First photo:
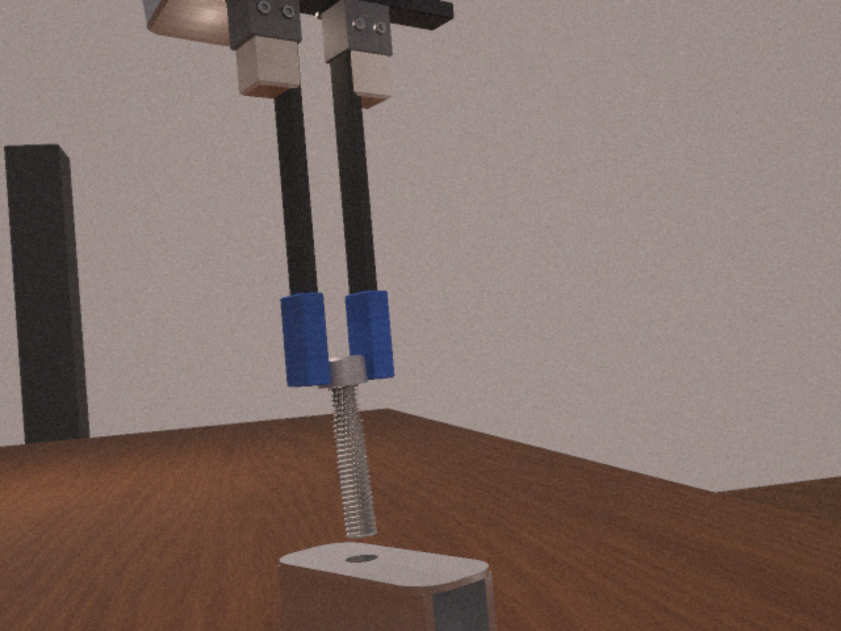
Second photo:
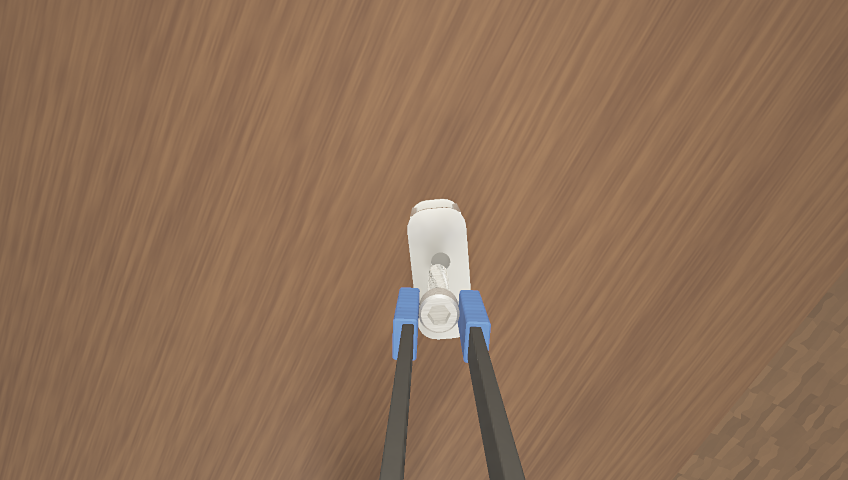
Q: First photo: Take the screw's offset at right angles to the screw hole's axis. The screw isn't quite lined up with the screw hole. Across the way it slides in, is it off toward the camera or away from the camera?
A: toward
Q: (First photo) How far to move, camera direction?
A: 3.9 mm away from the camera.
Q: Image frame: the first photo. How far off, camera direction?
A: 3.9 mm too close to the camera.
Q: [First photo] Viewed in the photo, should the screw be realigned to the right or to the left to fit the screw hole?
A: Left
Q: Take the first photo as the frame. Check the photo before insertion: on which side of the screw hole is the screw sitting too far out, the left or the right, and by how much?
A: The right, 0.7 mm
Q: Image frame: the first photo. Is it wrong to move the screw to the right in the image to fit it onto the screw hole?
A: Yes
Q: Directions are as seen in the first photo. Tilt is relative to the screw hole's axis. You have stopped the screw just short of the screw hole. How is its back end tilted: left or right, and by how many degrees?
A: Left, 2°
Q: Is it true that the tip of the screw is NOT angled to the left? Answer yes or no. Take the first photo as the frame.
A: yes
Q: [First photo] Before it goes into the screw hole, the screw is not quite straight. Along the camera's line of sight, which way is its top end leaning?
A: Away from the camera
